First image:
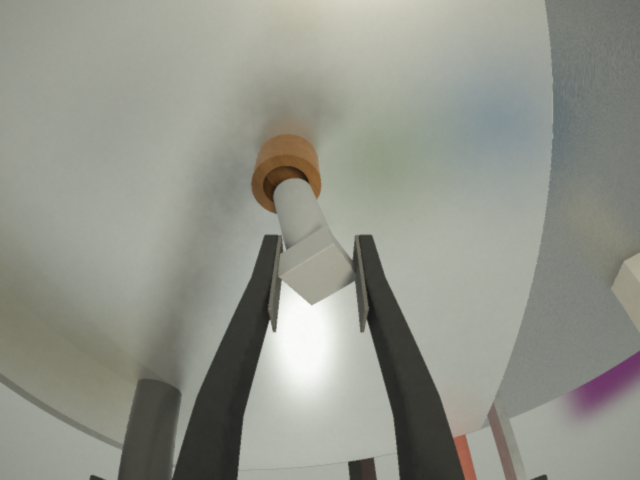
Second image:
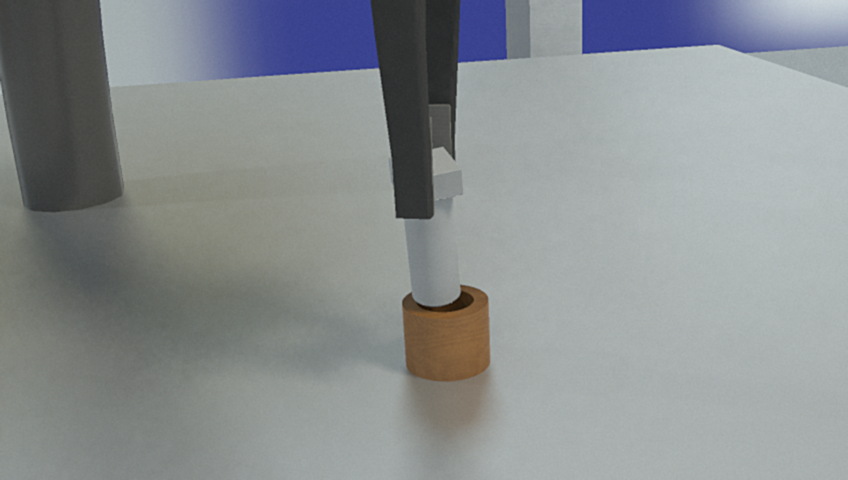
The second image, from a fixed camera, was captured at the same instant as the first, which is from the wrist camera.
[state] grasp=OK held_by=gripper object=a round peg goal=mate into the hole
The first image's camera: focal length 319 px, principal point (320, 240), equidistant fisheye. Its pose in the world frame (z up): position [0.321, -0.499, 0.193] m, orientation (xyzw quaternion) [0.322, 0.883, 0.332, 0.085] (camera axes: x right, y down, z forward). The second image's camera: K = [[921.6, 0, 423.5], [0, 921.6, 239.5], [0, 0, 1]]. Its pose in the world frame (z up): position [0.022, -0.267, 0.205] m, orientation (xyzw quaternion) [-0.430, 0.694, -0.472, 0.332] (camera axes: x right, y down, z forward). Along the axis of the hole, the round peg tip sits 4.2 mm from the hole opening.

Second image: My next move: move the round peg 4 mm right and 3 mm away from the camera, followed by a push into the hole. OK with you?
No. Swing the round peg's tail end 10 deg away from the camera, pivoting on its leading end. Then make that move, and slide it straight in.
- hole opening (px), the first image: (286, 186)
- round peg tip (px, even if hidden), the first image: (292, 194)
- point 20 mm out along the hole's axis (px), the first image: (285, 205)
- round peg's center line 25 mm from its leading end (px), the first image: (301, 218)
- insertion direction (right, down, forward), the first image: [-0.06, -0.64, 0.76]
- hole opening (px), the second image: (445, 300)
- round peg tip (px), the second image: (436, 295)
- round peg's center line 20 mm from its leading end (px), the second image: (433, 258)
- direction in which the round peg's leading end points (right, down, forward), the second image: [0.09, 0.87, 0.49]
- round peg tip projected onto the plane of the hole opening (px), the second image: (437, 303)
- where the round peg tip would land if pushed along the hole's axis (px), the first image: (292, 190)
